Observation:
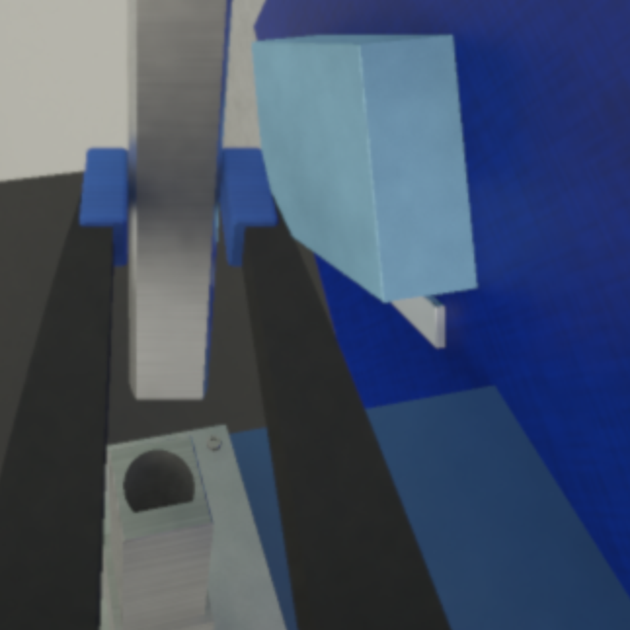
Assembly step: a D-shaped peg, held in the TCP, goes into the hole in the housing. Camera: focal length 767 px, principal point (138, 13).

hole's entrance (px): (159, 485)
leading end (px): (168, 378)
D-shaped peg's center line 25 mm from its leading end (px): (171, 289)
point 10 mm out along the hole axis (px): (160, 460)
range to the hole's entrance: 20.2 cm

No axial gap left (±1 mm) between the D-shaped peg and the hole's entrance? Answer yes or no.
no
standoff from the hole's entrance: 37.5 mm
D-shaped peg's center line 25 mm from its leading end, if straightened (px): (172, 294)
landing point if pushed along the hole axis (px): (164, 482)

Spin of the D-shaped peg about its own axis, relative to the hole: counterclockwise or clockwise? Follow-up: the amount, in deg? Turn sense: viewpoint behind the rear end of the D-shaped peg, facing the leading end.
11° clockwise

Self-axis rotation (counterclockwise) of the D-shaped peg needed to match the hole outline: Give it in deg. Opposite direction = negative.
11

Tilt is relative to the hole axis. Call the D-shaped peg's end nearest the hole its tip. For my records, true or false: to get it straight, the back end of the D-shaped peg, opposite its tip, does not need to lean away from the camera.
True

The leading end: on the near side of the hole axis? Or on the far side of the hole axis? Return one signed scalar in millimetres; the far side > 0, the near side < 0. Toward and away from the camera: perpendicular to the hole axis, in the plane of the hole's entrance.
0.8
